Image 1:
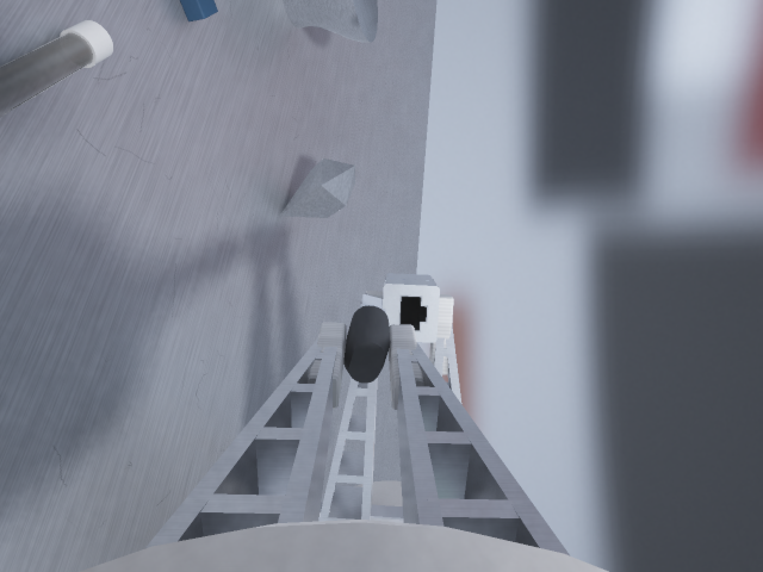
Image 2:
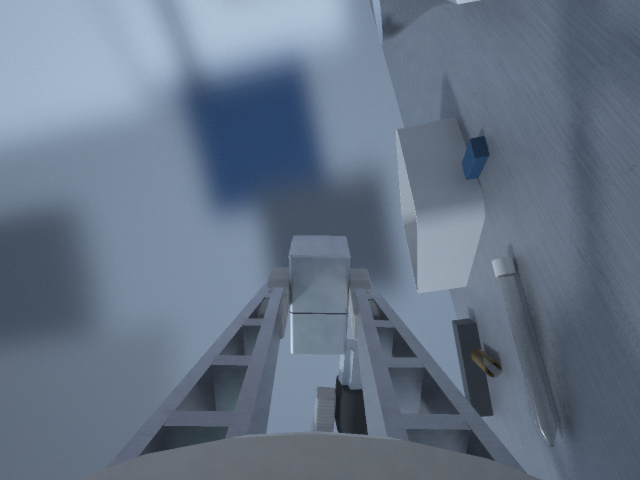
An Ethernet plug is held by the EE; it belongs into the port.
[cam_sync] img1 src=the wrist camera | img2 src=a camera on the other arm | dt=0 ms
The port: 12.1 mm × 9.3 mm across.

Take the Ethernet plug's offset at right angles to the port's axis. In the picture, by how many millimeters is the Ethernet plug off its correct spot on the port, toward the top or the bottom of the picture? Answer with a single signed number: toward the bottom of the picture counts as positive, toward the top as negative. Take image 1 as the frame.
-1 mm

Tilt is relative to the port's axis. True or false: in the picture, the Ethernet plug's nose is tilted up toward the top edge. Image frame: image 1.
True

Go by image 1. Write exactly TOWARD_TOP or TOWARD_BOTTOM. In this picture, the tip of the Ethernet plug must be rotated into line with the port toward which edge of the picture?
TOWARD_BOTTOM

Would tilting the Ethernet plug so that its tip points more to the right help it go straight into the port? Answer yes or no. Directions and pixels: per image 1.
yes

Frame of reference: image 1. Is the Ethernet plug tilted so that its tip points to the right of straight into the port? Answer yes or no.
no

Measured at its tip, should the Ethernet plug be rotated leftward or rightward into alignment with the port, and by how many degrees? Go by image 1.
Rightward, 3°

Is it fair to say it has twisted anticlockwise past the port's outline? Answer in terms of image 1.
No

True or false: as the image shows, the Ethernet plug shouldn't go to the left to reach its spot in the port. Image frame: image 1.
True
